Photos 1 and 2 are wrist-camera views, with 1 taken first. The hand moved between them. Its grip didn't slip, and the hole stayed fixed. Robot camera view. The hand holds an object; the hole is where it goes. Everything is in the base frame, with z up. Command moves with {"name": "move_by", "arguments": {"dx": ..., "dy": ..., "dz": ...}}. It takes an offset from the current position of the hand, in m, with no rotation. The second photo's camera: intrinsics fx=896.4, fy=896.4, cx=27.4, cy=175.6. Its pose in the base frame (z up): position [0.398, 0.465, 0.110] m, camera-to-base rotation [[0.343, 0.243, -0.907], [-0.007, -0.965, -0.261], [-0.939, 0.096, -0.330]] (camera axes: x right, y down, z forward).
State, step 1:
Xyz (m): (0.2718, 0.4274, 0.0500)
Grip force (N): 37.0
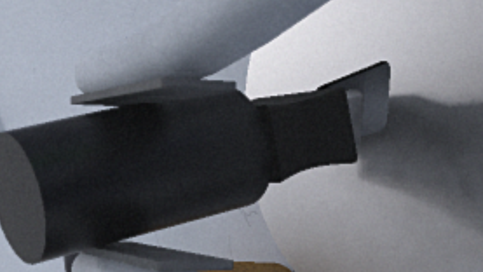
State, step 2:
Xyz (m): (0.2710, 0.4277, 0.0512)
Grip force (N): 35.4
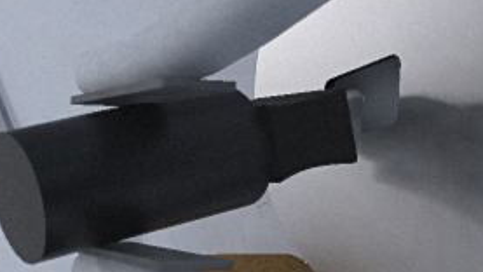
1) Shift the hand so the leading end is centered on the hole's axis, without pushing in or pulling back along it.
{"name": "move_by", "arguments": {"dx": 0.0028, "dy": 0.0040, "dz": 0.0000}}
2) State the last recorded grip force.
35.4 N
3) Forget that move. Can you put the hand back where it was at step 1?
{"name": "move_by", "arguments": {"dx": 0.0008, "dy": -0.0003, "dz": -0.0012}}
